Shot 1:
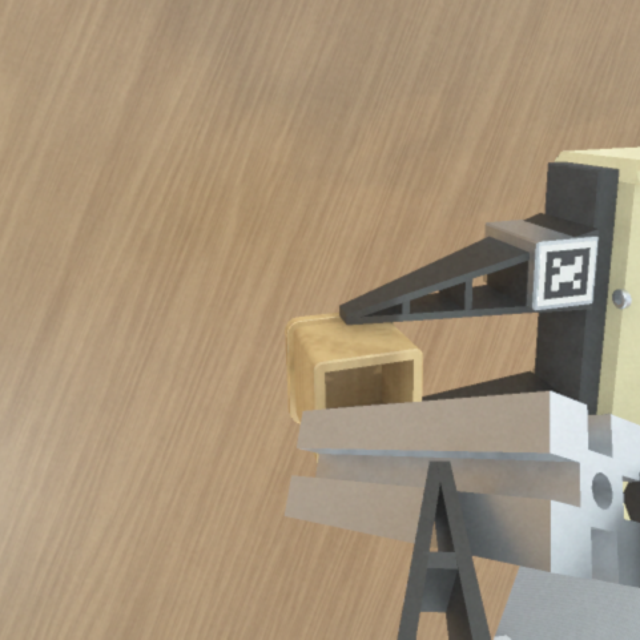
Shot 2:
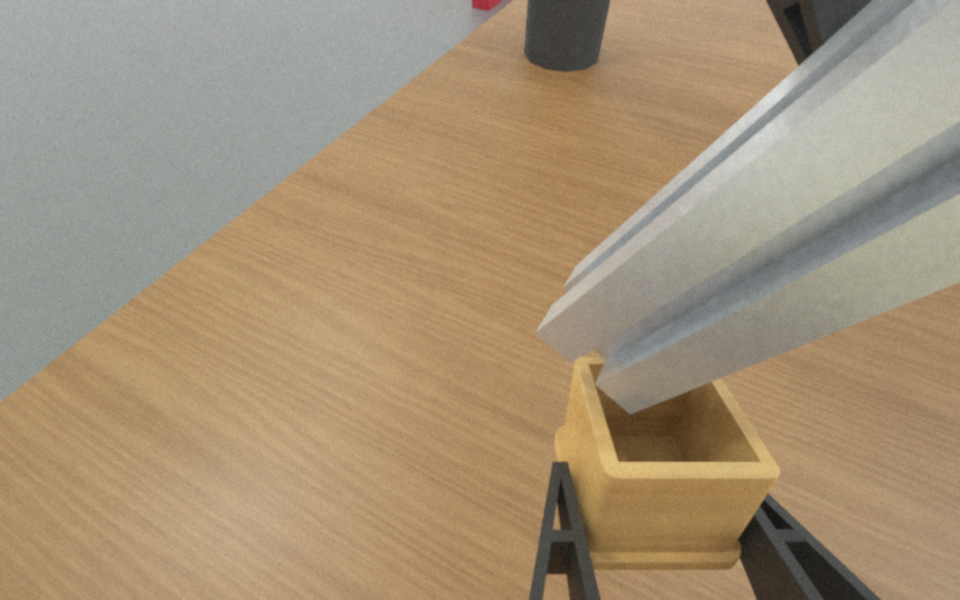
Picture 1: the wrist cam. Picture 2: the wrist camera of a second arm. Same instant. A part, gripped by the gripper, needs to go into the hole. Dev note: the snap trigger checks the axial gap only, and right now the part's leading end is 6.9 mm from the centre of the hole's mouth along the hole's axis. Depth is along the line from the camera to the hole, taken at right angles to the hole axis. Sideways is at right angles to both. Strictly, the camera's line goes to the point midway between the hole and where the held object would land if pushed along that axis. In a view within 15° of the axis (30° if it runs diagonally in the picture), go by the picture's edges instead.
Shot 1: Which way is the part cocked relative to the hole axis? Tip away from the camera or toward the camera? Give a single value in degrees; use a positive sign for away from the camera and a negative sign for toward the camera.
17

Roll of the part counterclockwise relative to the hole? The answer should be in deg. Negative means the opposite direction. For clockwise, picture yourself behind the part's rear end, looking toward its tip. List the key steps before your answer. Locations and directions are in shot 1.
Across its tip, its midline runs from [326, 523] to [341, 421]
Matched to the hole, that would run from [345, 521] to [323, 422]
So it's rolled about 27° clockwise
Answer: -27

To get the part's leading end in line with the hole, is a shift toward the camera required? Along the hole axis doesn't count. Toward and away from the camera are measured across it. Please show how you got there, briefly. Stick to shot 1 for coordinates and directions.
Shot 1: tip at [334, 470], hole at [370, 408]
Shot 2: tip at [601, 333], hole at [664, 407]
Let g be the gap along the axis, d the offset away from shot 1's camera, and s the offset to the right in shot 1
s ≈ -13.2 mm
In shot 1 it looks 5.9 mm out along the axis: 0.57 g + 0.82 d + 0.07 s = 5.9
In shot 2 it looks 7.9 mm out along the axis: 0.73 g - 0.58 d - 0.37 s = 7.9
Solving: g = 6.9 mm, d = 3.5 mm
Answer: yes

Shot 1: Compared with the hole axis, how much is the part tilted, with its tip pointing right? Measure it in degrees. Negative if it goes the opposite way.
-31

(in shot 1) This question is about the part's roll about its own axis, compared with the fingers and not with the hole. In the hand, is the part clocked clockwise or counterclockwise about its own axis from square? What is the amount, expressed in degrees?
clockwise, 9°
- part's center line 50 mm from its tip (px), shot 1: [536, 486]
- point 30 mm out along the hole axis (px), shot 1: [429, 494]
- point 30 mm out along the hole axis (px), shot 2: [723, 239]
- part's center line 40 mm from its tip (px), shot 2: [854, 168]
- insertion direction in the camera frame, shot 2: [0.00, 0.83, 0.56]
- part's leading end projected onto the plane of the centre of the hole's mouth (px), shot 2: [595, 363]
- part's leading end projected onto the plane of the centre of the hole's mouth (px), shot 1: [325, 452]

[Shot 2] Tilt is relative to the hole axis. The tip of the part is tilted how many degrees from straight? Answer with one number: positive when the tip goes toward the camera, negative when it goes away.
-9°

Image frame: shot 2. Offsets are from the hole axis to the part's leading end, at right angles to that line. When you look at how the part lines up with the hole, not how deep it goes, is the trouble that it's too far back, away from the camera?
Yes
